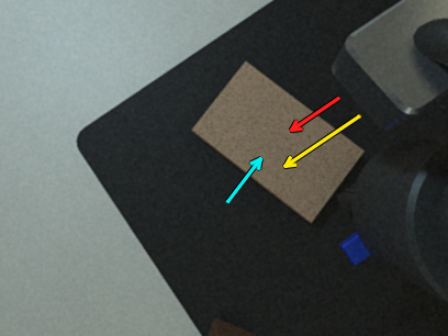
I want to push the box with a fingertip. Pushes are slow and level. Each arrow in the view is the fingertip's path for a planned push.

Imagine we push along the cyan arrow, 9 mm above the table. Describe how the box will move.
It slides along with almost no turn.
